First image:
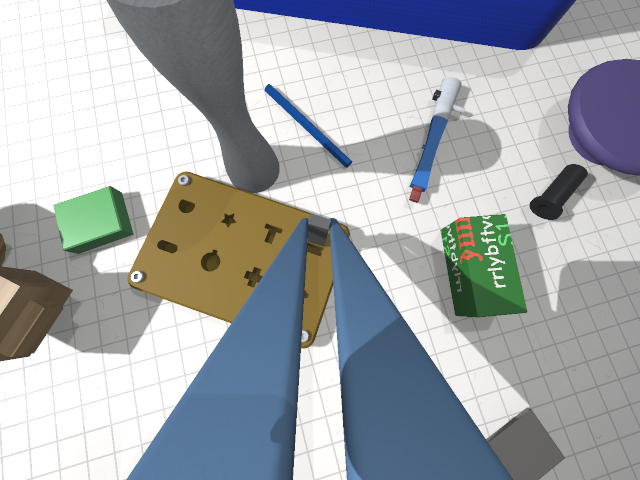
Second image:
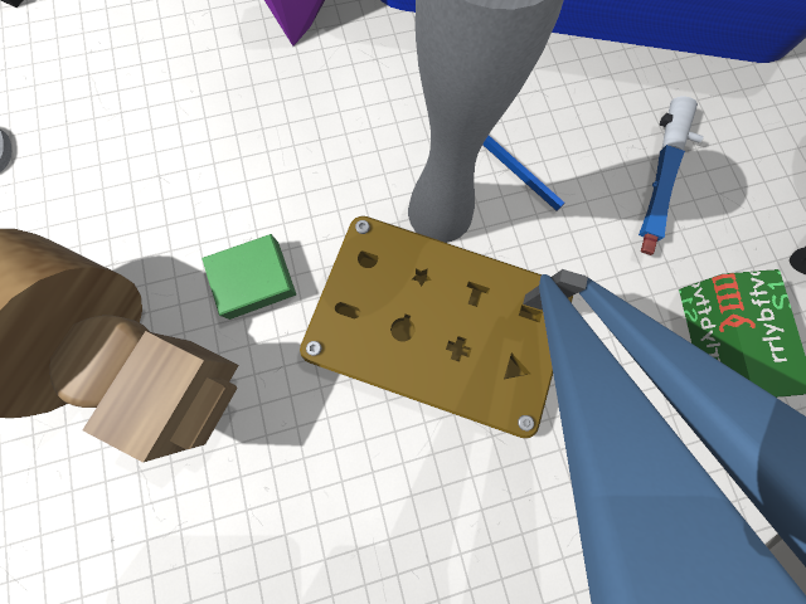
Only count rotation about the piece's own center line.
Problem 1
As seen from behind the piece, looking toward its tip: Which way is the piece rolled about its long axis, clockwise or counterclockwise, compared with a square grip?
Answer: clockwise
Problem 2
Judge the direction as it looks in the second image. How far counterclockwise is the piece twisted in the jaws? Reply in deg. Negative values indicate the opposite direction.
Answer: -17
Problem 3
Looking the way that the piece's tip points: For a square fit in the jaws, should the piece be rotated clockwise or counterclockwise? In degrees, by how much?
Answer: counterclockwise, 17°
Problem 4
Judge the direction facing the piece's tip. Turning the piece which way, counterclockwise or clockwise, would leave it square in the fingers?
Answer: clockwise
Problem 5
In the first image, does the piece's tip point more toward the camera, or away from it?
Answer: away
